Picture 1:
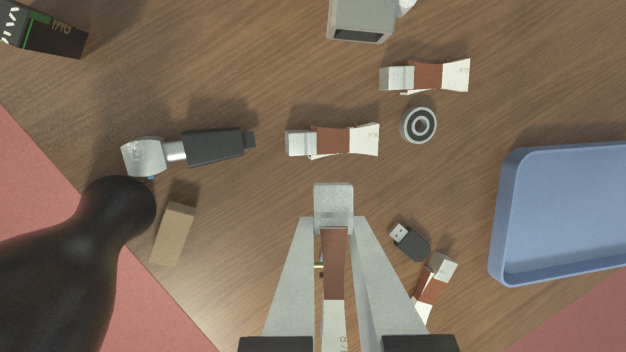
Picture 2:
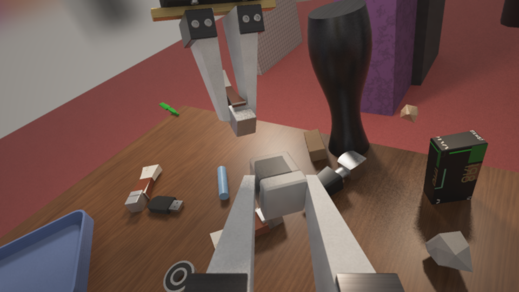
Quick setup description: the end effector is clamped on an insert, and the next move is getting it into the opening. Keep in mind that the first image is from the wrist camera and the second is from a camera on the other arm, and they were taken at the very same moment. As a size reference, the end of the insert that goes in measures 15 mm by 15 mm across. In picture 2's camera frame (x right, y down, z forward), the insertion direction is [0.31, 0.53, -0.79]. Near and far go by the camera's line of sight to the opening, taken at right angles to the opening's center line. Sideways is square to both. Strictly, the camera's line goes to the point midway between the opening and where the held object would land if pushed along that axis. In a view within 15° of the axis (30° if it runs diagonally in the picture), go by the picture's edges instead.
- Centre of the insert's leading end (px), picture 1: (332, 183)
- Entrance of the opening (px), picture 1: (357, 36)
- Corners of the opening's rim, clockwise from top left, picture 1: (336, 29), (383, 33), (375, 42), (333, 38)
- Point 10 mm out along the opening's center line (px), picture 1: (353, 66)
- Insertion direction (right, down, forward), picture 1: [0.09, -0.97, -0.21]
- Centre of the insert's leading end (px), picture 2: (246, 127)
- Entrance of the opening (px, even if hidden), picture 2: (268, 170)
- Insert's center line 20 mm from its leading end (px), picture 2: (236, 111)
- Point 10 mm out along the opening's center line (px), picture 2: (262, 159)
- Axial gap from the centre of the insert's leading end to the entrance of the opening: 54 mm
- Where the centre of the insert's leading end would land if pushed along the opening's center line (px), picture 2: (273, 174)
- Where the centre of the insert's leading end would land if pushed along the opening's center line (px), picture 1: (347, 37)
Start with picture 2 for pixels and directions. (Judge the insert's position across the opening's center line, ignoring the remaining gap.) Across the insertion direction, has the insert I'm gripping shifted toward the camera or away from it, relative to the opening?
It has shifted away from the camera.
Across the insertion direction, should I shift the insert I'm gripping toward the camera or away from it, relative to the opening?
I should shift it toward the camera.
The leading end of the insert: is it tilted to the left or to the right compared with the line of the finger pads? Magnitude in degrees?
0.0°
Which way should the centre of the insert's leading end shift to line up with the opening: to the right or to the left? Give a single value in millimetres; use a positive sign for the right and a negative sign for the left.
-1
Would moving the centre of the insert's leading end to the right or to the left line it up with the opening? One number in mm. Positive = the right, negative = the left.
-1
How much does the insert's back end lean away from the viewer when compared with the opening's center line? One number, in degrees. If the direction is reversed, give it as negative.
-11.2
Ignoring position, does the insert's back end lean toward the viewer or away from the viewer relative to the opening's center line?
Toward
